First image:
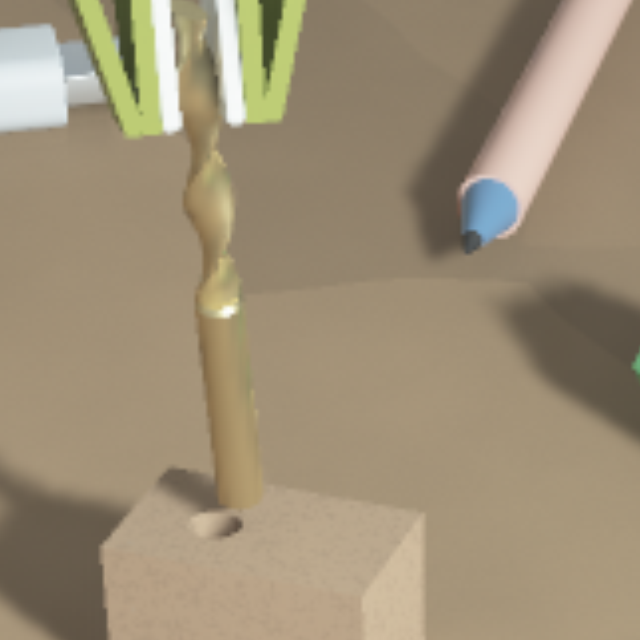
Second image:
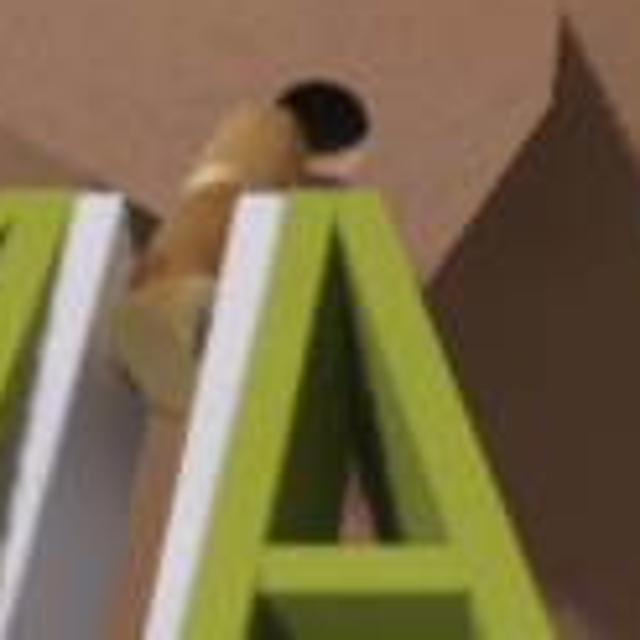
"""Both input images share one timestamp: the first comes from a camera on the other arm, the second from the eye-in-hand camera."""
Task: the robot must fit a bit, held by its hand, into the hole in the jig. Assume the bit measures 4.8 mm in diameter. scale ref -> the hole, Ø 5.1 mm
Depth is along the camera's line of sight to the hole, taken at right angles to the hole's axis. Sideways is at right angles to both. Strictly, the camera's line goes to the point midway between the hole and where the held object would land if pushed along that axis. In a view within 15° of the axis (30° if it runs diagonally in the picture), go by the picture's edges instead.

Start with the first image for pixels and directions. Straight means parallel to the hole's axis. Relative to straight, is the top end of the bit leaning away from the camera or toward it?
It leans 13.6 degrees toward the camera.
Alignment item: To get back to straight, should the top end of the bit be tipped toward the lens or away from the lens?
The top end should be tipped 13.6° away from the lens.
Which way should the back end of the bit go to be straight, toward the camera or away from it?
Away from the camera, by 13.6°.
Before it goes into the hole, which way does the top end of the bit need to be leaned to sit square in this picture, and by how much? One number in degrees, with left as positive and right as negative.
-2.3°
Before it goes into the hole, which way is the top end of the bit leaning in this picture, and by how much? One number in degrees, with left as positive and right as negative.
2.3°
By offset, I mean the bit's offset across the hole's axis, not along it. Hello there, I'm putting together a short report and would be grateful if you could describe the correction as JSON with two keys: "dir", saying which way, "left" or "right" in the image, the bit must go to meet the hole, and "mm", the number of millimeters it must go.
{"dir": "left", "mm": 2.7}
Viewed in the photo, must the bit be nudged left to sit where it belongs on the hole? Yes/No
Yes
